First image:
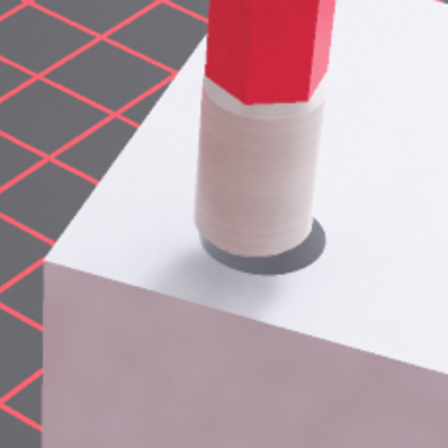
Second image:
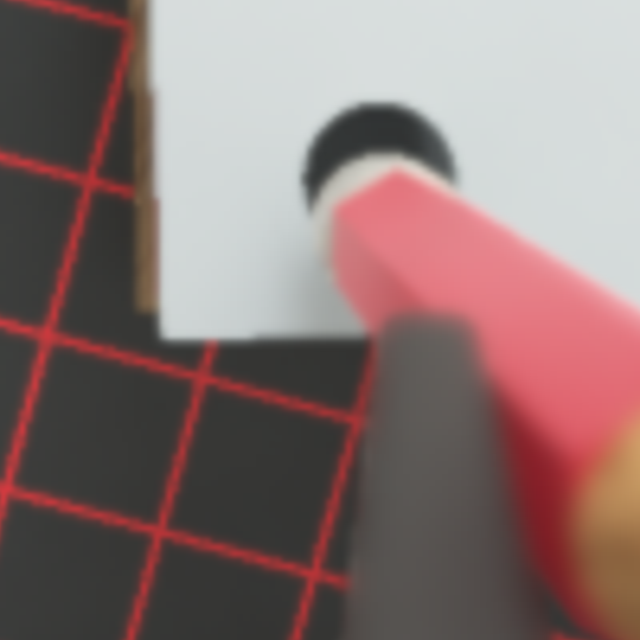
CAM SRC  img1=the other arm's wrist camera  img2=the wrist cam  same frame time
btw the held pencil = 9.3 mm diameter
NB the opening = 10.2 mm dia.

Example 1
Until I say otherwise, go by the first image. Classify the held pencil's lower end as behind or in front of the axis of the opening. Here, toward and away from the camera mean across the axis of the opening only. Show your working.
Leading end at [251, 229], opening at [262, 235]
Gap along the axis ≈ 2.7 mm
Pushed straight in, it lands at [249, 256]
Its miss has a component of 21.4 px toward the viewer
Scale that way ≈ 7.59 px/mm
Offset = 21.4 / 7.59 = 2.8 mm
Answer: in front
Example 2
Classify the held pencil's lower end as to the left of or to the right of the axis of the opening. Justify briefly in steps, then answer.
Leading end at [251, 229], opening at [262, 235]
Gap along the axis ≈ 2.7 mm
Pushed straight in, it lands at [249, 256]
Its miss has a component of 11.5 px to the left
Scale that way ≈ 12.57 px/mm
Offset = 11.5 / 12.57 = 0.9 mm
Answer: left
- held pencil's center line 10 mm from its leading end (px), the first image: [261, 121]
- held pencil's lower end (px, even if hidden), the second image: [382, 226]
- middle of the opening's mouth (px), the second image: [379, 178]
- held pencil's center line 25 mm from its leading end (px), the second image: [414, 256]
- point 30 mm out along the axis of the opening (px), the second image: [418, 207]
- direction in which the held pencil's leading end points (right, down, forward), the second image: [0.00, -0.04, 1.00]
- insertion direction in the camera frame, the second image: [0.00, -0.04, 1.00]
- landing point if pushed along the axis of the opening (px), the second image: [379, 223]
